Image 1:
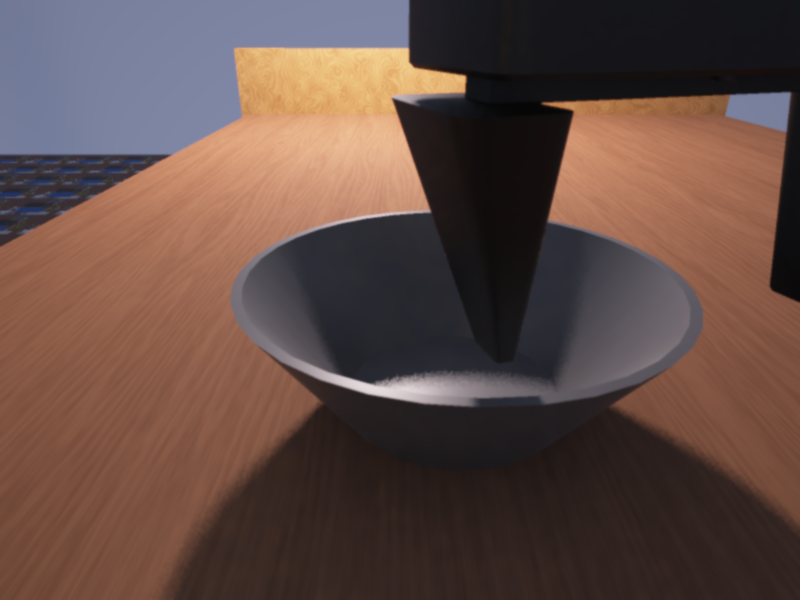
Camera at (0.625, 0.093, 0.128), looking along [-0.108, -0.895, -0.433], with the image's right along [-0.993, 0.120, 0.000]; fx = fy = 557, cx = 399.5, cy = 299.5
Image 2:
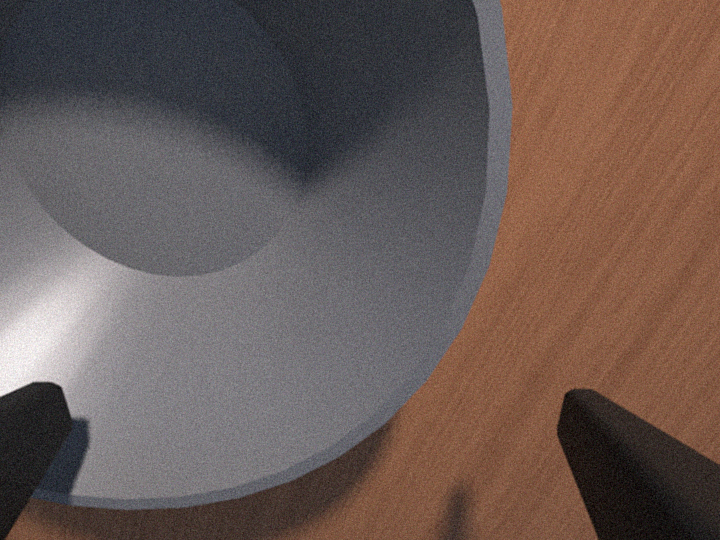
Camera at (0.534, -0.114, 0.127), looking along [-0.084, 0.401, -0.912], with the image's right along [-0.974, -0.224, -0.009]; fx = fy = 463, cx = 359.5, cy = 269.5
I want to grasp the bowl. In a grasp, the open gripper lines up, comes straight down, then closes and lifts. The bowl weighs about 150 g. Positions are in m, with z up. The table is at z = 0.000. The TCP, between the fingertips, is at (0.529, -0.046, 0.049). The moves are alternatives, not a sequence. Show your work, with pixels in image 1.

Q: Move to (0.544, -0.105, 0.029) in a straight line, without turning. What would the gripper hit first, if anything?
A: Path of the gripper's tip: (657, 321) to (536, 299)
Height above the table: 0.049 m to 0.029 m
Nothing is in the way.
Answer: Nothing

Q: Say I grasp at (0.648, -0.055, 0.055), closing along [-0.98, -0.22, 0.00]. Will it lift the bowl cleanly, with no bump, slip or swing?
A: Open fingertips: (55, 340) and (428, 285)
Their height above the table: 0.055 m
Way in: clear.
Between the pads: nothing. They close 0.004 m short of it.
Answer: No
